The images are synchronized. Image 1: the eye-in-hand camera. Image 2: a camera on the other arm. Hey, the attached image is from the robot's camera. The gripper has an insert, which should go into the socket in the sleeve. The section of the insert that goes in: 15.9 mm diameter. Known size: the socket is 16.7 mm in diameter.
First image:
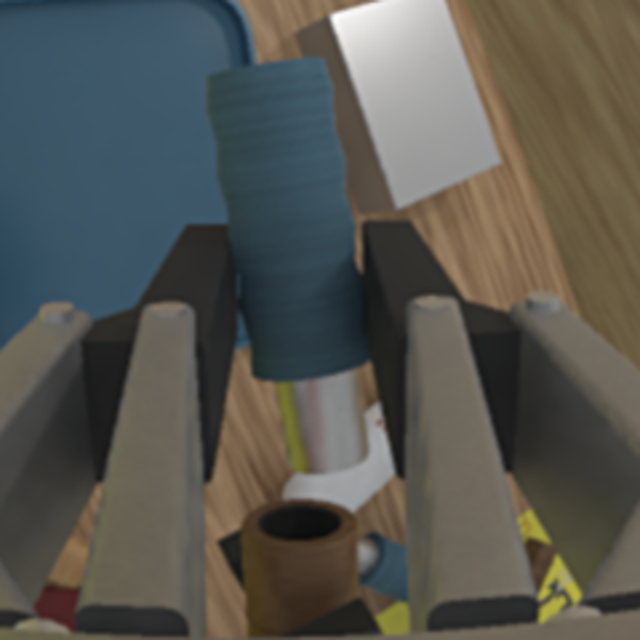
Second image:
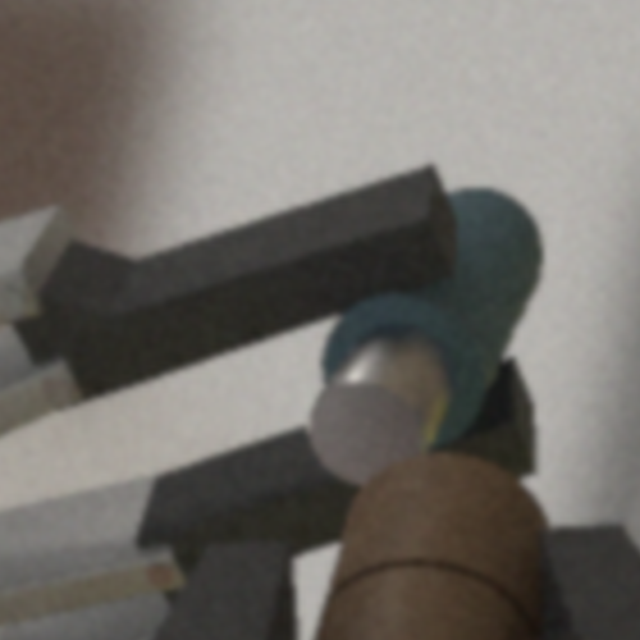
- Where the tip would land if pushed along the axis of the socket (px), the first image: [330, 547]

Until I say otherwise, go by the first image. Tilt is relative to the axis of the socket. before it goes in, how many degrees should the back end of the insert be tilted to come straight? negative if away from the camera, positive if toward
+3°

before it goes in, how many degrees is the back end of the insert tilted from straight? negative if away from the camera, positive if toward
-3°
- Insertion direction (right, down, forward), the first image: [0.02, 1.00, 0.05]
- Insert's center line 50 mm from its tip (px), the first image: [286, 204]

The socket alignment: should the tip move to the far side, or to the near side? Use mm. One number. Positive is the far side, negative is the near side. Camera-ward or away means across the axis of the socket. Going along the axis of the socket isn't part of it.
12

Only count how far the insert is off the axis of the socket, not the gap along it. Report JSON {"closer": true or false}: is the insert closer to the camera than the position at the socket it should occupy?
{"closer": true}

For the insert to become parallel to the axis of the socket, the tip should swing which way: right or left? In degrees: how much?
Left, 8 degrees

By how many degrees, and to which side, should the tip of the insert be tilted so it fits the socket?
8° to the left
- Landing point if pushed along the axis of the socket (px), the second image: [339, 521]
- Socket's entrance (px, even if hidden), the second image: [450, 538]
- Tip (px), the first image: [329, 459]
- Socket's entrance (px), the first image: [299, 522]
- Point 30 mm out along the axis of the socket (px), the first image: [296, 389]
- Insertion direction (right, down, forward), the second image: [-0.13, 0.50, -0.86]
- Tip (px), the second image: [365, 434]
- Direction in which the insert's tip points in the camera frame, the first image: [0.16, 0.99, -0.01]
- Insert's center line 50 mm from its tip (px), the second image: [448, 298]

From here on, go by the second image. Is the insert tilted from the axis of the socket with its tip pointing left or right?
Left

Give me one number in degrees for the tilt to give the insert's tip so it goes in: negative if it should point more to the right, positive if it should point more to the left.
-7°
